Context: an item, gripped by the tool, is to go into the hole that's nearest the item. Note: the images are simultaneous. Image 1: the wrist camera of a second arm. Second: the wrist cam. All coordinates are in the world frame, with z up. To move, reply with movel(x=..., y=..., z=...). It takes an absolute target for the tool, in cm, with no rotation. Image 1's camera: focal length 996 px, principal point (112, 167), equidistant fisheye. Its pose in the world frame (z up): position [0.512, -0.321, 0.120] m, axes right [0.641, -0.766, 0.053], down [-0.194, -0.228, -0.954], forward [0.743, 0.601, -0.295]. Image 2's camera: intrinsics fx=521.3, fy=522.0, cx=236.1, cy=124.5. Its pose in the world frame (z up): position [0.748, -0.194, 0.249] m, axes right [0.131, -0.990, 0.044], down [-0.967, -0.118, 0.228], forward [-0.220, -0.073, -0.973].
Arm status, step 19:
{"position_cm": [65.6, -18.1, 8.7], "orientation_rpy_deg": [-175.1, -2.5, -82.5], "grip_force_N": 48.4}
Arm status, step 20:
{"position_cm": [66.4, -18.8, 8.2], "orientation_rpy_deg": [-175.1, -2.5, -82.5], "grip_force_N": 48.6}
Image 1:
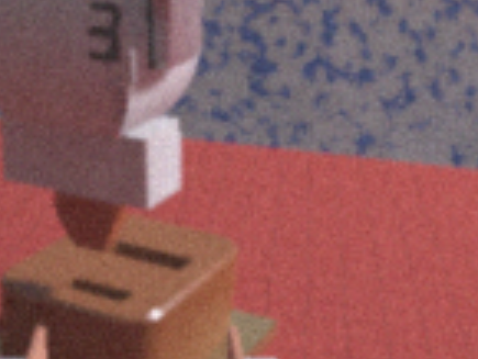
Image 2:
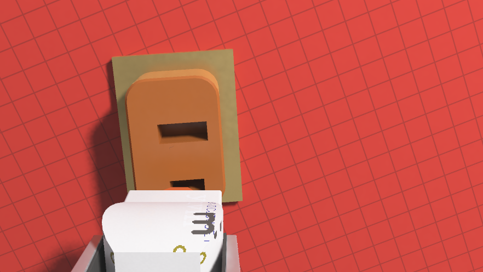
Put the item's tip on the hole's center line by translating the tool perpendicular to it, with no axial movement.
movel(x=66.3, y=-19.1, z=8.2)
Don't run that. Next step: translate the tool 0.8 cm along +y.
movel(x=66.4, y=-18.0, z=8.2)
